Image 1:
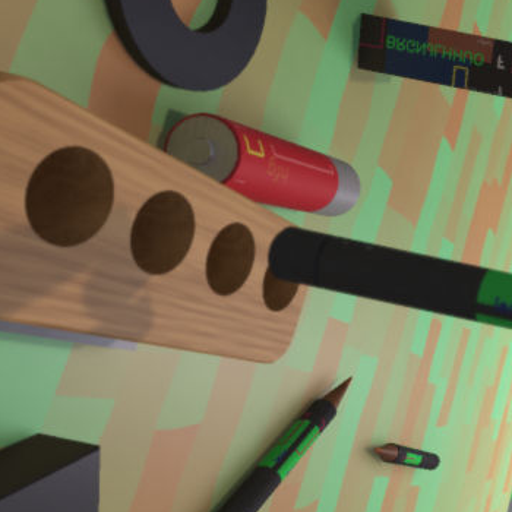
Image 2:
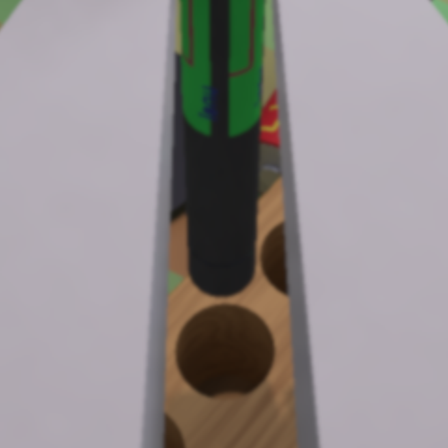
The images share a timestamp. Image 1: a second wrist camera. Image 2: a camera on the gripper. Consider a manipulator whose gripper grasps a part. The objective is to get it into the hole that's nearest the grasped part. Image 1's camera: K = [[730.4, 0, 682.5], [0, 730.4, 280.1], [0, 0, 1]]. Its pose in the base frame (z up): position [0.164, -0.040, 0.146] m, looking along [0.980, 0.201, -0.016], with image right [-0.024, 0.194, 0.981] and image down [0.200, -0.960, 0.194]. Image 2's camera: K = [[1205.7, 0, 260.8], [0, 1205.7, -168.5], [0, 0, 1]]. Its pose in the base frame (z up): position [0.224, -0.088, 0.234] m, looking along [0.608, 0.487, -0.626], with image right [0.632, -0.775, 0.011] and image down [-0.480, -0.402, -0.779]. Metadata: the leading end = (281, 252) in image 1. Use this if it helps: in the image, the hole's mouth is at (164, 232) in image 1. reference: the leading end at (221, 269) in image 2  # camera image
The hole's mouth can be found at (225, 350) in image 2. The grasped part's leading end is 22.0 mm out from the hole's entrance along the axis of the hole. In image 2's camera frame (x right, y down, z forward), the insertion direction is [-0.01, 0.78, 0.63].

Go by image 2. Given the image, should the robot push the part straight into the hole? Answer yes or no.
Yes. It's lined up and straight, so guide it straight in.
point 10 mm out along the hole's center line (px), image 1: (216, 243)
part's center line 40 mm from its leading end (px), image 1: (488, 296)
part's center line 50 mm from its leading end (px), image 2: (222, 51)
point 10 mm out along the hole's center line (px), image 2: (224, 317)
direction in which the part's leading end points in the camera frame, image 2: [-0.02, 0.77, 0.63]
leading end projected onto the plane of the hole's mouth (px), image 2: (223, 344)
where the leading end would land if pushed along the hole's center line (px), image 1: (167, 229)
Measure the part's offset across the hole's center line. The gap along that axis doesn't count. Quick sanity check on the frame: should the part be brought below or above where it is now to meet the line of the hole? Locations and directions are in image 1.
Below
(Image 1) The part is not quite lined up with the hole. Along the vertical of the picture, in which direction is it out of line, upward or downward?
Upward
